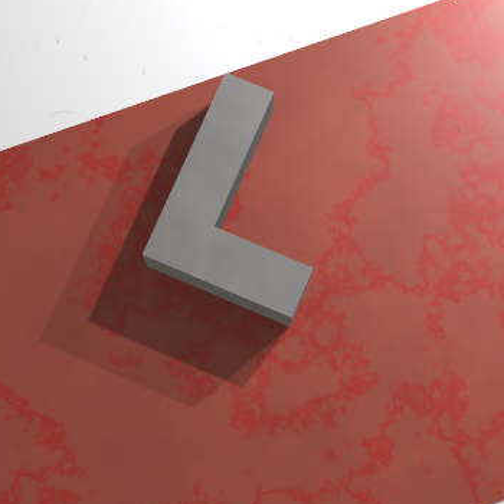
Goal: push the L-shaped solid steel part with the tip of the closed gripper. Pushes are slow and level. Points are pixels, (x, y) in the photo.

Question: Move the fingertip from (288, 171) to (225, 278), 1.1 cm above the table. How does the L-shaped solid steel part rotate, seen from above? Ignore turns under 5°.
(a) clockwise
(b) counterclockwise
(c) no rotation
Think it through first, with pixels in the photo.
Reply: In the photo, it goes mostly down.
The center of mass is at (224, 212).
The push's line passes right of the center of mass.
Pushing down, right of the center of mass, turns it clockwise.
Answer: a
